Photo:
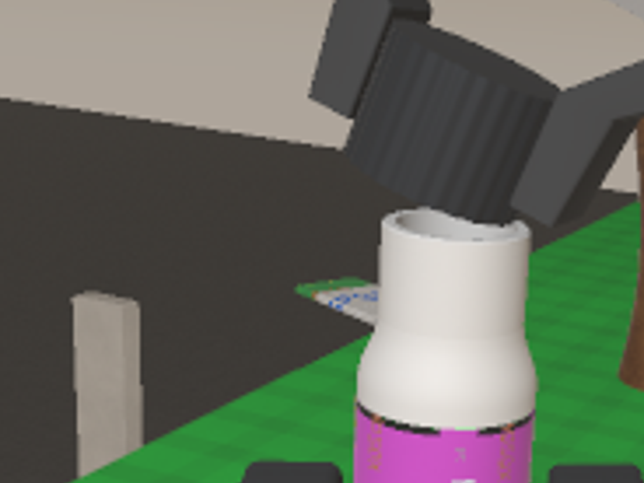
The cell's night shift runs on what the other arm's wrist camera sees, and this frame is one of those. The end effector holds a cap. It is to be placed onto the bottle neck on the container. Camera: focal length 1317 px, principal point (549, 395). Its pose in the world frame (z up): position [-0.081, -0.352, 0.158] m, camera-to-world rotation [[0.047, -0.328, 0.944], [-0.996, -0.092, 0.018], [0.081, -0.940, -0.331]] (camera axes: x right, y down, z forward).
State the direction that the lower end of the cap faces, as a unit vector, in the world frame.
[0.03, 0.33, -0.94]
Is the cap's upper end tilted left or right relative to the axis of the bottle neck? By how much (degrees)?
19° right
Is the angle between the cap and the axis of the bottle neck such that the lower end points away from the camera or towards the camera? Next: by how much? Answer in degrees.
4° away
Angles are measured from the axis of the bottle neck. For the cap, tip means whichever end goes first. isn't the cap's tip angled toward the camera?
no
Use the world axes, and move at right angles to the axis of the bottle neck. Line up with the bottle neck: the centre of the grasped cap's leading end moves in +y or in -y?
-y
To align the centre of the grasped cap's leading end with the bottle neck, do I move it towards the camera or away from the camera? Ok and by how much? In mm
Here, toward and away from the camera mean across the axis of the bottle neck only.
Hard to tell from this view: probably between 6 mm towards and 6 mm away. A closer look or another angle would help.
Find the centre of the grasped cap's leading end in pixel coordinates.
(431, 183)
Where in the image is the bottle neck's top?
(456, 223)
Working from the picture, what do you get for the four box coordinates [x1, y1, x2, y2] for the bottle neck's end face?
[384, 208, 527, 240]
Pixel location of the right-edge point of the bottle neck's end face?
(528, 228)
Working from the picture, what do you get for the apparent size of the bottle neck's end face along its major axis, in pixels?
143
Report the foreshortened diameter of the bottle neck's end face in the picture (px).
31
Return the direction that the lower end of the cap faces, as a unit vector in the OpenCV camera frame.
[-0.41, 0.85, 0.34]
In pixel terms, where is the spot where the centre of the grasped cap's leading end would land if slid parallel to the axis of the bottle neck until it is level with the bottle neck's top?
(429, 223)
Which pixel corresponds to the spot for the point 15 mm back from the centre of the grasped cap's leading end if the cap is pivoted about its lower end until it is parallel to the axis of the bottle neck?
(436, 92)
